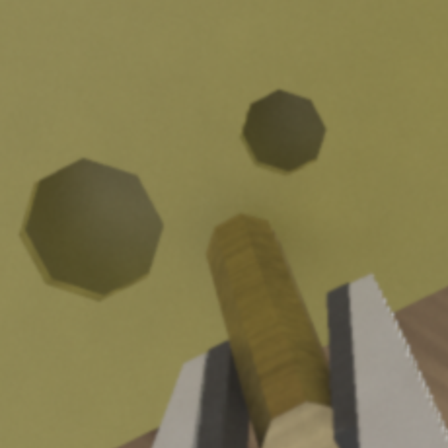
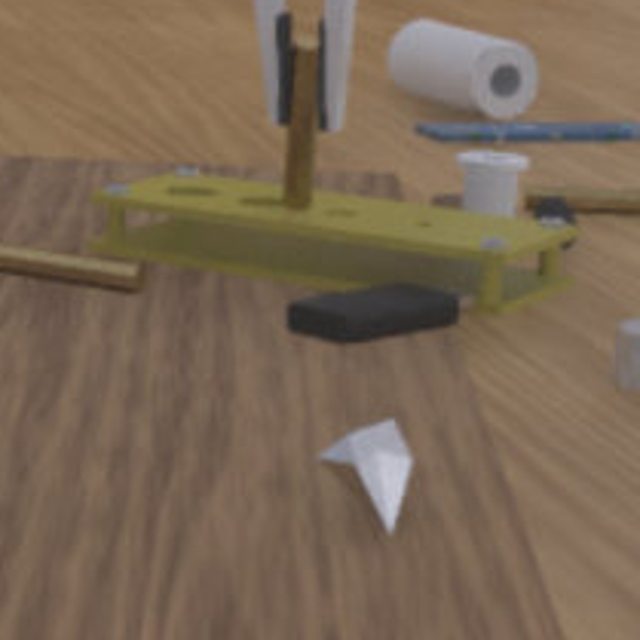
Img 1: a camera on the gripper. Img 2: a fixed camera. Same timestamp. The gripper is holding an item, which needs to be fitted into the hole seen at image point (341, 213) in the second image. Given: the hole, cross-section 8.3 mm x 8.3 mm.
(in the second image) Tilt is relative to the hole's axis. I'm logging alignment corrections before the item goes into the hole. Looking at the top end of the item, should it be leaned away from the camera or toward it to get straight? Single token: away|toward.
away

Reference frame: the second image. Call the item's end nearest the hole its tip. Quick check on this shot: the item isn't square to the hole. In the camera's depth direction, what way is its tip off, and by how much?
Away from the camera, 15°

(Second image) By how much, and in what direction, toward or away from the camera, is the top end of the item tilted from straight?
15° toward the camera

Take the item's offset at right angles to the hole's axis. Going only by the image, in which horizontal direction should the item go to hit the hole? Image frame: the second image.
Rightward

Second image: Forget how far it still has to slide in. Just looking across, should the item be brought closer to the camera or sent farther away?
farther away

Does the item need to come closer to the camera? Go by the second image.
No.
